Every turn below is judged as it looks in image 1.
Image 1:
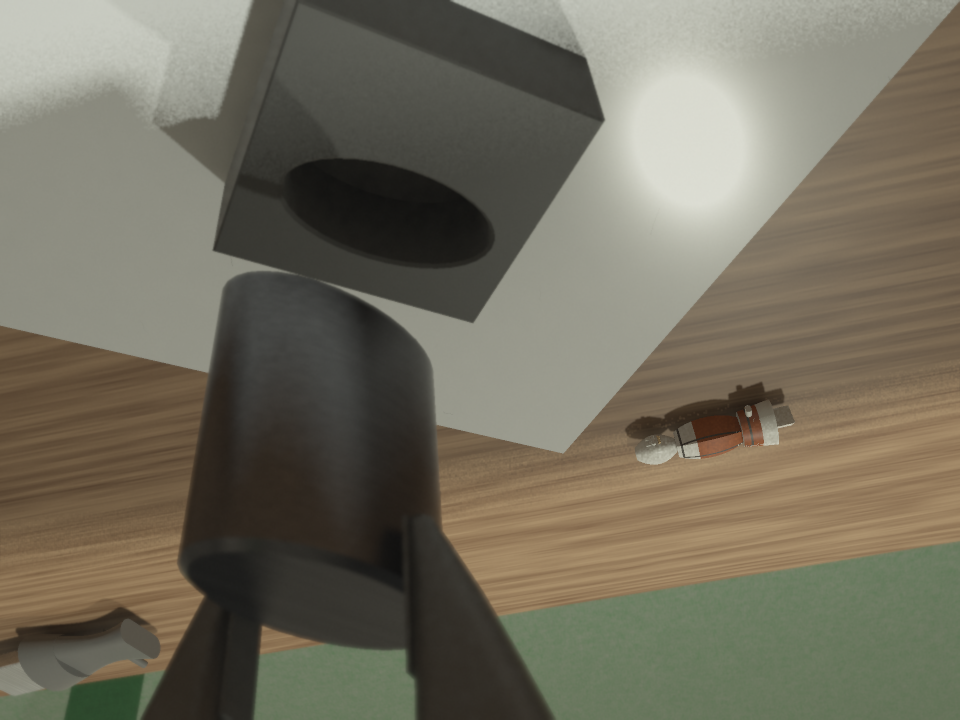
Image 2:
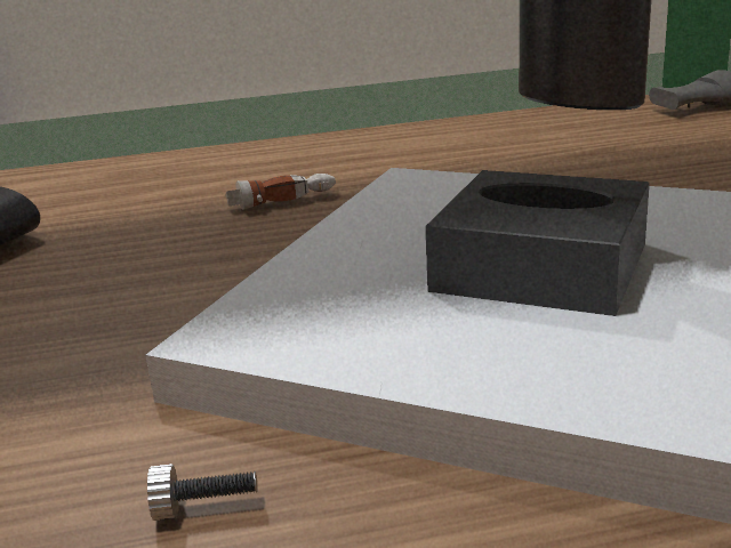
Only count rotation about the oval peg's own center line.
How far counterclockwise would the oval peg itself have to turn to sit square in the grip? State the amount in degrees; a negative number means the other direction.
-25.4
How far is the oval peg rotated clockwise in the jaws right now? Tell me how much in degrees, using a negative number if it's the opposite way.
-25.4
